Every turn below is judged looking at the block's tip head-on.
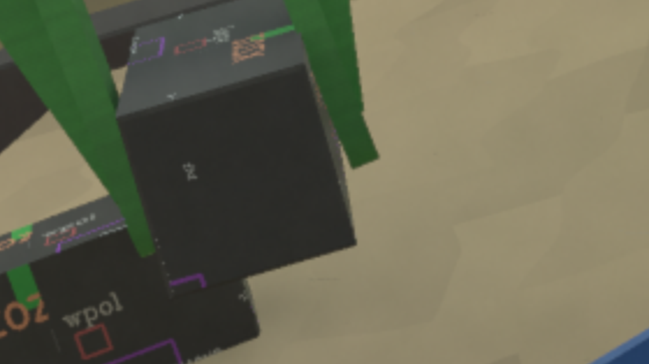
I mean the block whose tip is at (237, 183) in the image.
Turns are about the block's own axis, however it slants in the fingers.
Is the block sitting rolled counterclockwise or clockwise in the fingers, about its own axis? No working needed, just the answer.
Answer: Clockwise

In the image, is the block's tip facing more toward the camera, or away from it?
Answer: Toward
